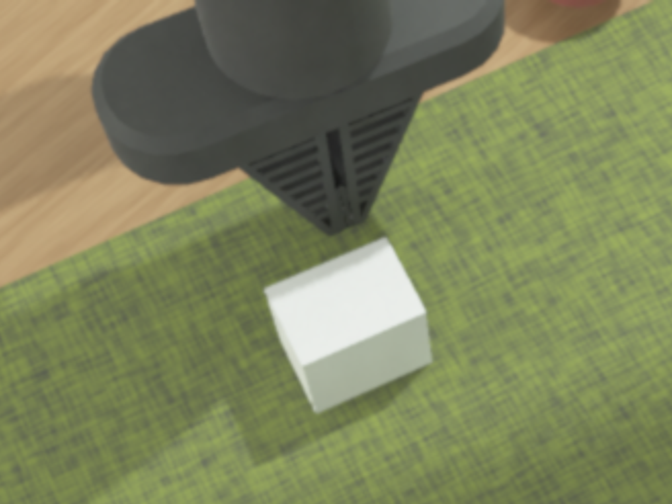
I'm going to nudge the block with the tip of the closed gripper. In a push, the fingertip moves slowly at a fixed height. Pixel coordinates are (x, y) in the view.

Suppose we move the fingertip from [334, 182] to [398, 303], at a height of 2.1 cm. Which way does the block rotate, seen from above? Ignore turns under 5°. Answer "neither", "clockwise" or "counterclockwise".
clockwise
